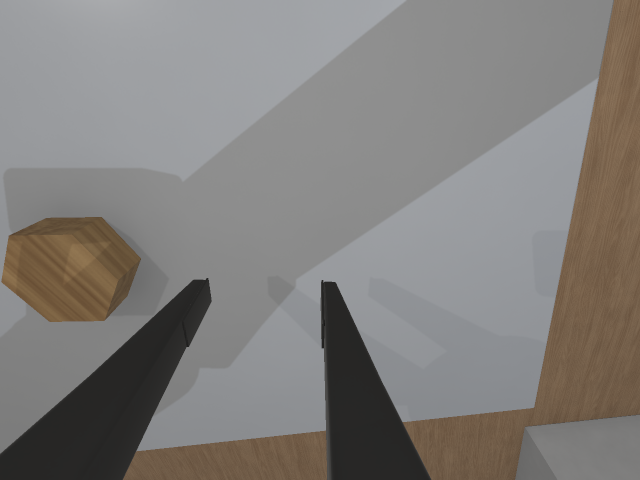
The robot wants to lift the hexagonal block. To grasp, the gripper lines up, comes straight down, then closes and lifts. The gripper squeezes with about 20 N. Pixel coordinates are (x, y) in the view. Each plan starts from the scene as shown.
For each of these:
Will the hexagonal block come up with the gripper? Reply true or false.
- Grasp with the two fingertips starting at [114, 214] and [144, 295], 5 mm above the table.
false
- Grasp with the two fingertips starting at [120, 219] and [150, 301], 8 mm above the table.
false
